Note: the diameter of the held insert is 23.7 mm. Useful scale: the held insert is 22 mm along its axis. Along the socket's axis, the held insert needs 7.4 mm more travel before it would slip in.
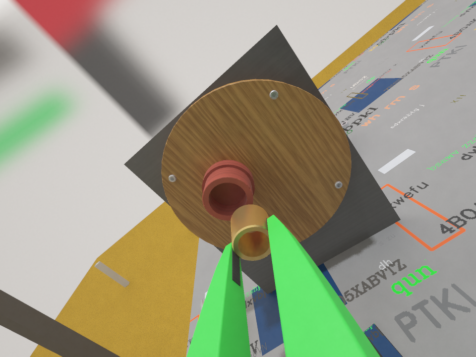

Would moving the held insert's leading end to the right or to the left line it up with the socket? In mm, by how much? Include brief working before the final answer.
Leading end at [249, 221], socket at [227, 199]
Gap along the axis ≈ 7.4 mm
Pushed straight in, it lands at [249, 214]
Its miss has a component of 21.0 px to the right
Scale that way ≈ 1.56 px/mm
Offset = 21.0 / 1.56 = 13.5 mm
Final answer: 13.5 mm left
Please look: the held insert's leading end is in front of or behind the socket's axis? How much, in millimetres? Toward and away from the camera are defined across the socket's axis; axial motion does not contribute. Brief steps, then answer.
Leading end at [249, 221], socket at [227, 199]
Gap along the axis ≈ 7.4 mm
Pushed straight in, it lands at [249, 214]
Its miss has a component of 15.0 px away from the viewer
Scale that way ≈ 1.33 px/mm
Offset = 15.0 / 1.33 = 11.3 mm
Final answer: 11.3 mm behind
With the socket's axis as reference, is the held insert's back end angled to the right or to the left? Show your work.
Leading end at [249, 221]
20 mm back along its center line: [253, 241]
If it were straight, that would be at [251, 242]
The difference has a component of 1.7 px to the right
At about 1.83 px/mm, that's 1.7 / 1.83 = 0.9 mm
Its back end leans asin(0.9 / 20) = 3° that way, so its leading end points to the left
Final answer: Right
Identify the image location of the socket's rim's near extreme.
[227, 182]
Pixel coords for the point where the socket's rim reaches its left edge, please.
[208, 200]
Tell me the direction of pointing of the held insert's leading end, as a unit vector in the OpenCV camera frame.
[-0.06, -0.39, 0.92]
